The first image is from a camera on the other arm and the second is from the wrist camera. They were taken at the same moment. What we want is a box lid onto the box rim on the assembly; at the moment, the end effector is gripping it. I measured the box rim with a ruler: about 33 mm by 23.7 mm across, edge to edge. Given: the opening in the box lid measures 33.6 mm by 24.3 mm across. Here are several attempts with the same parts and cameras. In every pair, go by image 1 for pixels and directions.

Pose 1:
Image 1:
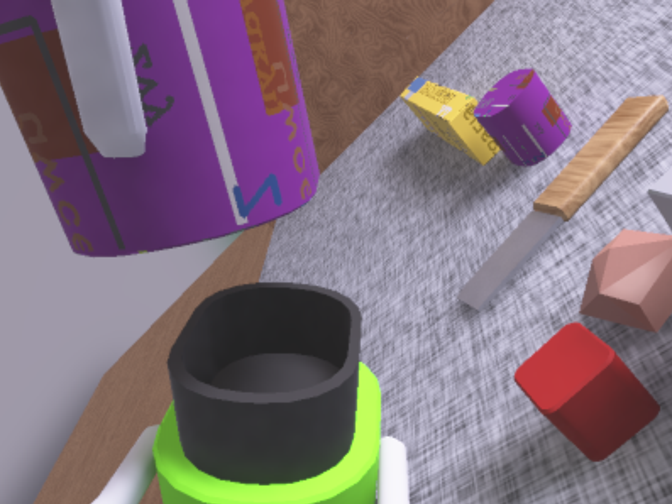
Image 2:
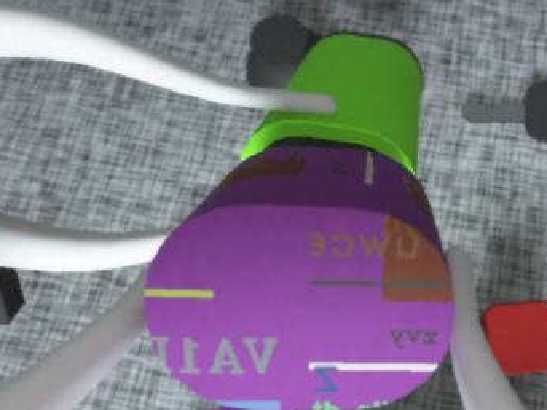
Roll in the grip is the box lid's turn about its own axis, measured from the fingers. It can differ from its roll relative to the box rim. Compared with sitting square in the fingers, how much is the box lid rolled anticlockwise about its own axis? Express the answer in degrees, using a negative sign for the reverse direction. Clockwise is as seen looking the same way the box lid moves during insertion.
0
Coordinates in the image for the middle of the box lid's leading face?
[207, 206]
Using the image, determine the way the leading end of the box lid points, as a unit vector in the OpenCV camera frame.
[0.17, 0.85, 0.50]

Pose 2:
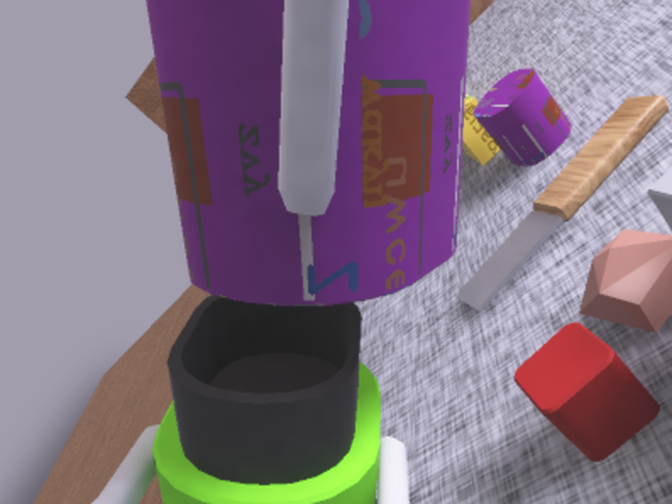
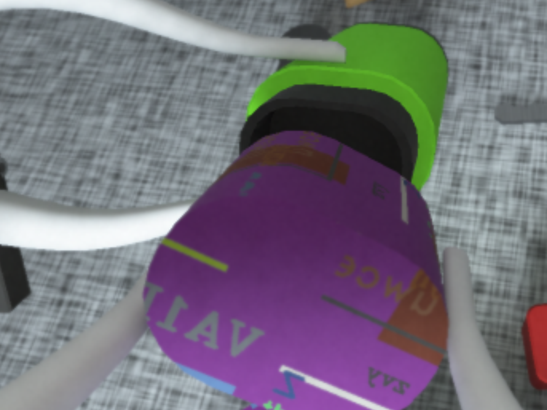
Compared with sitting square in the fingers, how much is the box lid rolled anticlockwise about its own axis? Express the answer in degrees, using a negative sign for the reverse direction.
-25
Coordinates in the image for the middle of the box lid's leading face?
[331, 259]
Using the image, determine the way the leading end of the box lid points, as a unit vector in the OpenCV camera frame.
[0.01, 0.88, 0.47]
